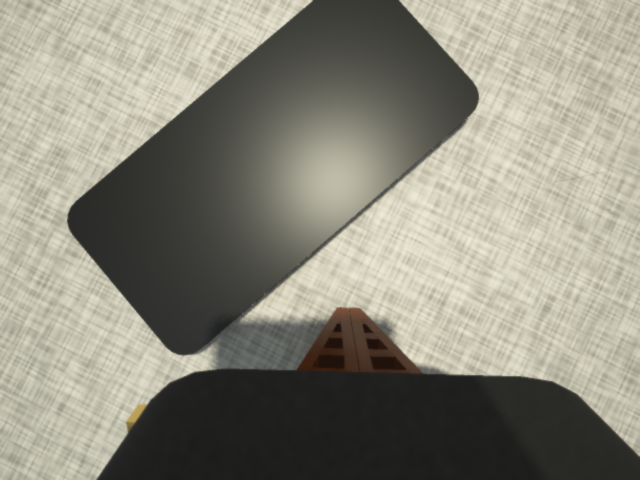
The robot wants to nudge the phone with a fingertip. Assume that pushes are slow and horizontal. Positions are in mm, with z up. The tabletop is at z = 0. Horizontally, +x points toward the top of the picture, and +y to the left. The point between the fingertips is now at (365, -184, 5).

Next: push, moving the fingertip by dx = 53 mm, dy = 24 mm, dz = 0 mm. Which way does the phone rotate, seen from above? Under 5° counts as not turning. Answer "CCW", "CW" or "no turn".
no turn

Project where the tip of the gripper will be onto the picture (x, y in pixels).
(286, 184)

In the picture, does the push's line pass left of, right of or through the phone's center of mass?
Through it
